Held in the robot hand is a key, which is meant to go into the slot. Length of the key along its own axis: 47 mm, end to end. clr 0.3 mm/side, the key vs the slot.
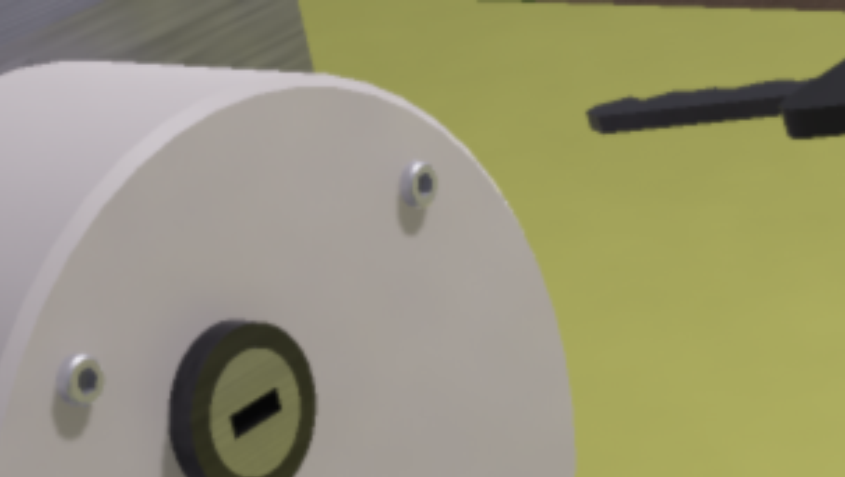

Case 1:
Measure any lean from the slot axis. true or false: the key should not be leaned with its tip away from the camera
true
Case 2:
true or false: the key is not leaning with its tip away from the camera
false
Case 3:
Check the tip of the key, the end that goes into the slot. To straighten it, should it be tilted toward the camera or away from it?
Toward the camera
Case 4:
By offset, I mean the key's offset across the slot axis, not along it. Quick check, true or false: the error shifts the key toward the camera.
False
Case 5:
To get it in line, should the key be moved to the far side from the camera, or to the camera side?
To the camera side, 29.4 mm.
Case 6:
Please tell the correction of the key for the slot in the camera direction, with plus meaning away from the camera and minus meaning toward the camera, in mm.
-29.4 mm
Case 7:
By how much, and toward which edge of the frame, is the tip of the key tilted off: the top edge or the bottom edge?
8° toward the bottom edge
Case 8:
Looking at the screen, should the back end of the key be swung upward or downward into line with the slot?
downward
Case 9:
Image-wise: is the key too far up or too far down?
Too far up
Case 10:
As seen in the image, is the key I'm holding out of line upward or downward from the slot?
upward
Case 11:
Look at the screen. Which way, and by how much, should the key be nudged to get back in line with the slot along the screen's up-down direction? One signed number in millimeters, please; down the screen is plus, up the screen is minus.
+31.5 mm
